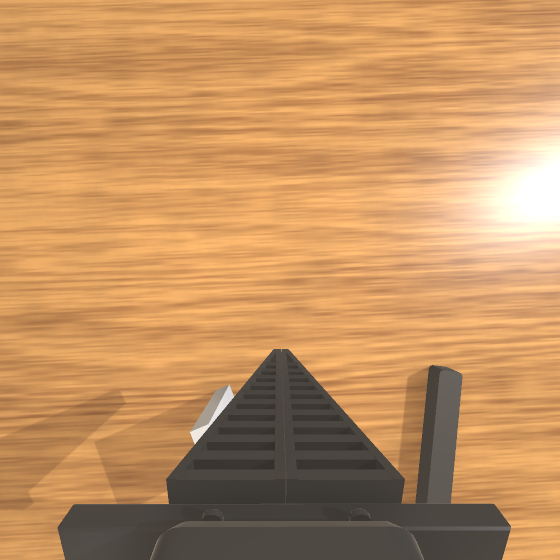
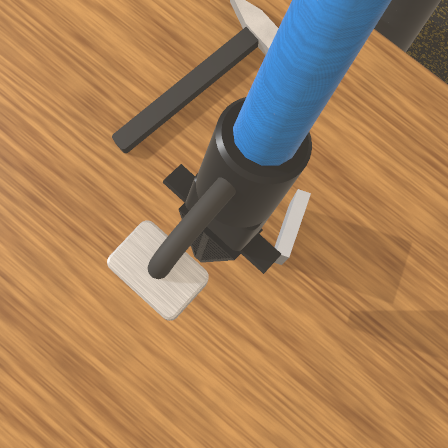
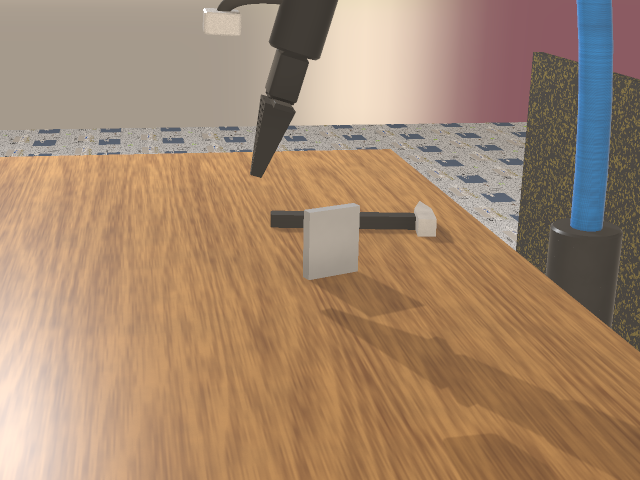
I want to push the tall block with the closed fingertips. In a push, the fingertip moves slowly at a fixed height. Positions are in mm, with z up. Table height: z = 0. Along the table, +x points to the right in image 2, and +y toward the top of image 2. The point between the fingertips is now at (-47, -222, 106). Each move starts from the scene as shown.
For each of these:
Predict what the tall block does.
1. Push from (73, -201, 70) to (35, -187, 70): It starts to tip over.
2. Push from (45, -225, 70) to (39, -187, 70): It starts to tip over.
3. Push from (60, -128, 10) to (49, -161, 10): It slides along with almost no turn.
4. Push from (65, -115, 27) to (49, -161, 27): It slides along with almost no turn.
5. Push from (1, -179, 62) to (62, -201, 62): It starts to tip over.
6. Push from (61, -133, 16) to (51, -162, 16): It slides along with almost no turn.
